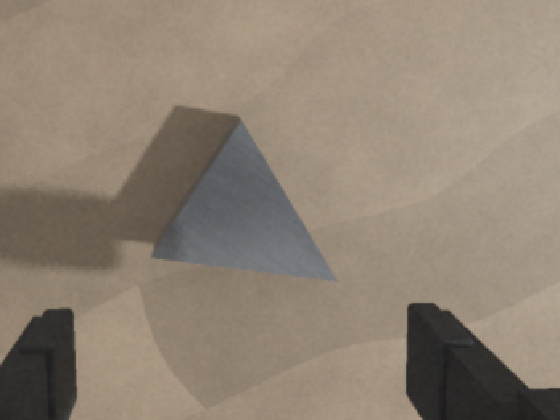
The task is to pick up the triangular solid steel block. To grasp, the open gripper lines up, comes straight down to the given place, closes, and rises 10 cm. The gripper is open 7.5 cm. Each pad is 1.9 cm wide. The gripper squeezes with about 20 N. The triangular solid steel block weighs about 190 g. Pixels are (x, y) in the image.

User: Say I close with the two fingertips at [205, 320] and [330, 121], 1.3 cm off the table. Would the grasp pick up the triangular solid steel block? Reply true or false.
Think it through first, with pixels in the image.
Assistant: Way in: clear.
The fingers overlap it by 0.5 cm from their tips.
Width at the pads: 3.5 cm
Once gripped, the pads press on it about 25° from head-on.
Weight: about 190 g
Center of mass: [241, 214], 0.7 cm horizontally from the middle of where it's gripped
The pads can hold that.
Answer: true
